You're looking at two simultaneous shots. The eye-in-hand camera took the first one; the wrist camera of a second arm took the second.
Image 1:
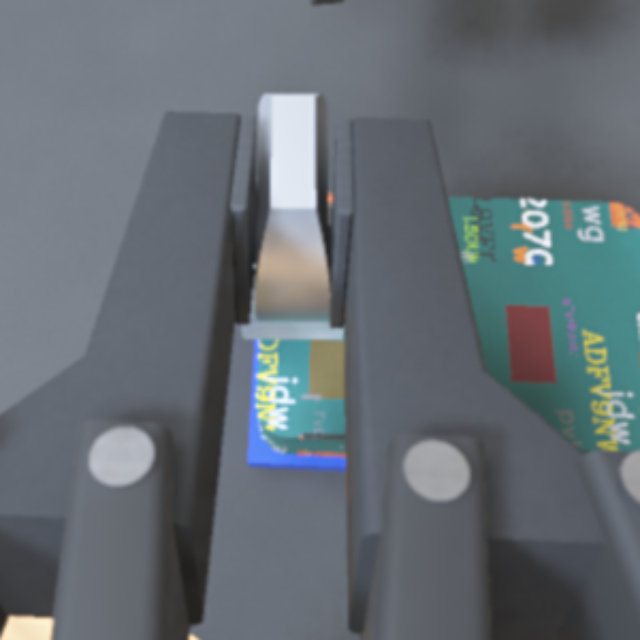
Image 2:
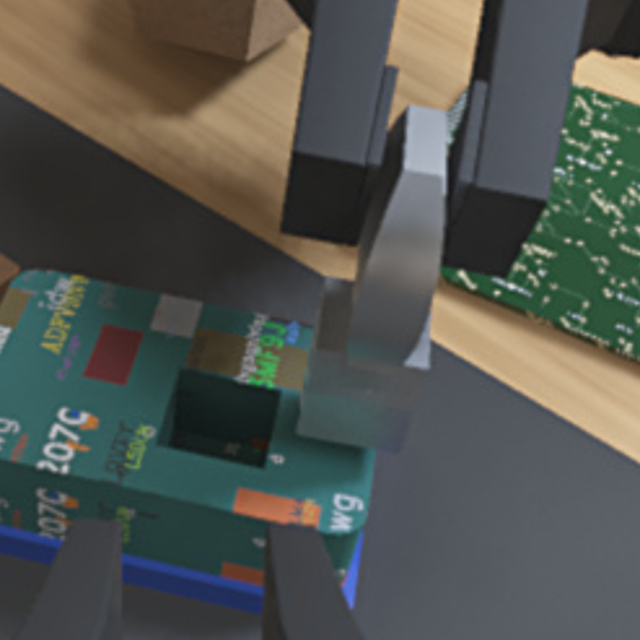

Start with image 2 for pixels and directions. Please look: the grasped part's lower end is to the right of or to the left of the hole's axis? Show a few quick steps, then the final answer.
Lower end at [351, 408], hole at [220, 416]
Gap along the axis ≈ 4.6 mm
Pushed straight in, it lands at [345, 429]
Its miss has a component of 124.5 px to the right
Scale that way ≈ 6.79 px/mm
Offset = 124.5 / 6.79 = 18.3 mm
Answer: right
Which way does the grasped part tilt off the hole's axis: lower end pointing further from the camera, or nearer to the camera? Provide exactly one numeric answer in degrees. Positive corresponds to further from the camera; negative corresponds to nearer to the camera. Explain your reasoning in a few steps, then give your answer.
Lower end at [351, 408]
30 mm back along its center line: [395, 248]
If it were straight, that would be at [395, 248]
The difference has a component of 0.0 px nearer to the camera
At about 4.97 px/mm, that's 0.0 / 4.97 = 0.0 mm
Its back end leans asin(0.0 / 30) = 0° that way
Answer: 0
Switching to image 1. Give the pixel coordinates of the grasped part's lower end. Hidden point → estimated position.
[292, 293]
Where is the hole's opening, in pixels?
[409, 289]
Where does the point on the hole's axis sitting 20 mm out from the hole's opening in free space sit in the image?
[426, 241]
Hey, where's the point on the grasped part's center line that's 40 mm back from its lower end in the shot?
[293, 176]
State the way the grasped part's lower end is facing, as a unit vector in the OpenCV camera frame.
[0.01, 0.45, 0.89]
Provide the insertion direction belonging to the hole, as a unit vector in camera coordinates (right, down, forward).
[0.01, 0.45, 0.89]
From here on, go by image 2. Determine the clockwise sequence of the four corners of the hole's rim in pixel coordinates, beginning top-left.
[179, 367], [282, 389], [264, 469], [154, 445]
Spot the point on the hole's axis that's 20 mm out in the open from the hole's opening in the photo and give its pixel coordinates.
[235, 318]
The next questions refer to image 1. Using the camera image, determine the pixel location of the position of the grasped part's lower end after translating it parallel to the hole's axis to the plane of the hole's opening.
[292, 302]
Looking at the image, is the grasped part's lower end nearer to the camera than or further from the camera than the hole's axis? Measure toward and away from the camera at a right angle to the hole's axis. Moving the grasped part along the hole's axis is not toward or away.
nearer
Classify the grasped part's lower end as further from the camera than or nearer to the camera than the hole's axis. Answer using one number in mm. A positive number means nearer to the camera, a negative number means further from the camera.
6.0
